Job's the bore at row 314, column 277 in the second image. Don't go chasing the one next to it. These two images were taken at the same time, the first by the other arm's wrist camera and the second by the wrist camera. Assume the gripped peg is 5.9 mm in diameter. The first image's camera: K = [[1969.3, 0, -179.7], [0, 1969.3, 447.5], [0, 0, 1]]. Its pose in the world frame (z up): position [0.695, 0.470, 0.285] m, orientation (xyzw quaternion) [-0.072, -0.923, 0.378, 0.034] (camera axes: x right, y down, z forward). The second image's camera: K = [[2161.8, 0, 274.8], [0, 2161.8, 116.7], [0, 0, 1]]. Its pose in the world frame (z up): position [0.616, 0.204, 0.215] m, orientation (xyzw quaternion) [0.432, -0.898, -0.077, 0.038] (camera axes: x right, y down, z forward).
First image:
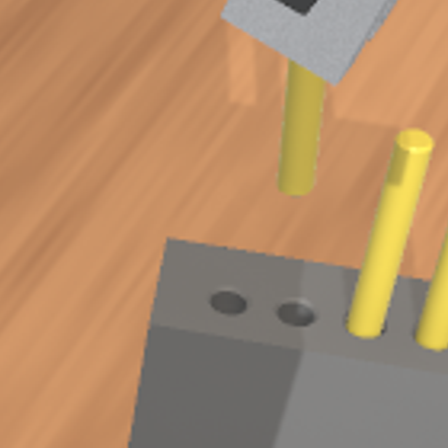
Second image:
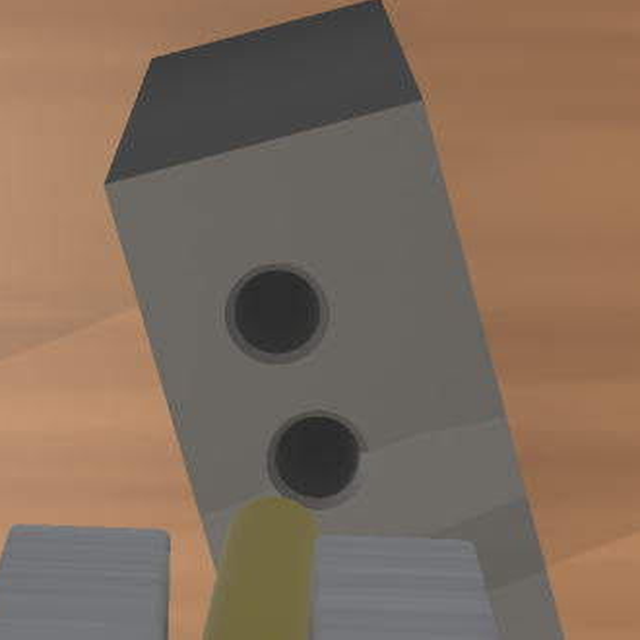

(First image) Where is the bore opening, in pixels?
[229, 300]

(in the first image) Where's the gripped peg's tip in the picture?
[295, 186]

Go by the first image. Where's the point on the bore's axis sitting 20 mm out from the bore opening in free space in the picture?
[247, 208]

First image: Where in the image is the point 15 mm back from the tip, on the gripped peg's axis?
[303, 109]

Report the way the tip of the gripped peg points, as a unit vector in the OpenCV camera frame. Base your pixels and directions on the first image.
[0.09, 0.70, 0.71]

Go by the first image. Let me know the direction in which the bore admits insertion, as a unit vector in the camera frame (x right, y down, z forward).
[-0.01, 0.70, 0.71]

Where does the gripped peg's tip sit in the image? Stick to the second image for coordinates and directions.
[273, 541]

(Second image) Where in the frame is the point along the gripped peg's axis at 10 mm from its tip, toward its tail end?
[266, 591]

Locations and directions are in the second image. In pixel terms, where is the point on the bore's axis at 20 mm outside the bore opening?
[278, 396]

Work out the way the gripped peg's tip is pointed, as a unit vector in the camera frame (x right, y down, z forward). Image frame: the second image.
[0.04, -0.09, 1.00]

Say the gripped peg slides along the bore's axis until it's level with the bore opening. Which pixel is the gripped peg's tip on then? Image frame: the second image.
[273, 405]

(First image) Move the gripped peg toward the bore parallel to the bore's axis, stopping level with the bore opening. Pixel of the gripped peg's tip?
[266, 314]

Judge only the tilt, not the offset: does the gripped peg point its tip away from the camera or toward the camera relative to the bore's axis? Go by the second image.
Away

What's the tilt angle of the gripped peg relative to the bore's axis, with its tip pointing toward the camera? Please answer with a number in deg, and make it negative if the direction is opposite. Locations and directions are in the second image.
-5

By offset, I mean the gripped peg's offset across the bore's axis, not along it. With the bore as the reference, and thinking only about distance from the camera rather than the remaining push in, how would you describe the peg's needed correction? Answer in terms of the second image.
Closer to the camera

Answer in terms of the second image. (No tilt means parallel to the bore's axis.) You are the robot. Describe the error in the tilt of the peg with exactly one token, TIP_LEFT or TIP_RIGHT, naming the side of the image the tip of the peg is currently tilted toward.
TIP_RIGHT

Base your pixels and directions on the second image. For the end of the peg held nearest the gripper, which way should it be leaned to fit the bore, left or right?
right

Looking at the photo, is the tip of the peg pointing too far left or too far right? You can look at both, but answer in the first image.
It's pointing too far right.

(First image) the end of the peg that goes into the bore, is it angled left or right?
right
